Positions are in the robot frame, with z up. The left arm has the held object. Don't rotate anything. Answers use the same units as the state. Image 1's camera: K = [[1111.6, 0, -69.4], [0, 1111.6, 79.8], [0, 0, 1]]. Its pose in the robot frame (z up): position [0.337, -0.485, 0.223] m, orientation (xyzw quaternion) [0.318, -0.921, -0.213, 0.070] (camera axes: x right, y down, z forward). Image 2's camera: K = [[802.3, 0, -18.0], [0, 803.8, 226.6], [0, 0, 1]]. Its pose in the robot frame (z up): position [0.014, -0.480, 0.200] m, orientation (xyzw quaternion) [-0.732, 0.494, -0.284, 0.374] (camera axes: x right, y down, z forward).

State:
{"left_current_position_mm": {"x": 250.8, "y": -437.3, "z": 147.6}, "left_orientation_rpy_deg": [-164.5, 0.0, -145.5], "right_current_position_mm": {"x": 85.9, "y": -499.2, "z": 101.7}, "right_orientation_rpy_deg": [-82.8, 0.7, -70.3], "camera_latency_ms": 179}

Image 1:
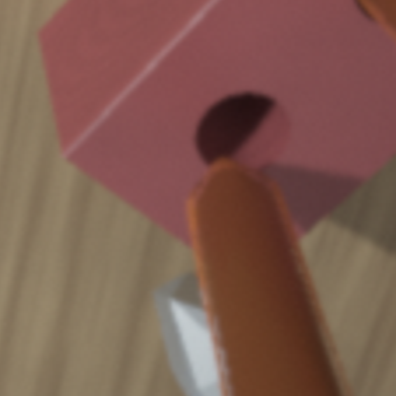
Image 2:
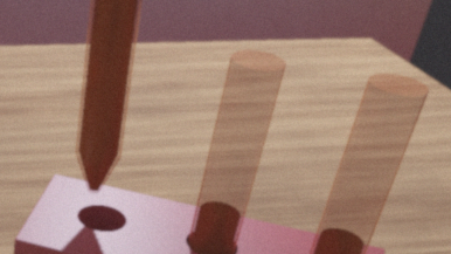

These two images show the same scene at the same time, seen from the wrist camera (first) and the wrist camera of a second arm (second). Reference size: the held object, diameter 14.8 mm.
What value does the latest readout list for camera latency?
179 ms
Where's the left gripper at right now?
{"x": 250.8, "y": -437.3, "z": 147.6}
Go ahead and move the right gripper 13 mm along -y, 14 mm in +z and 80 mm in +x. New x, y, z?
{"x": 165.9, "y": -512.2, "z": 115.7}
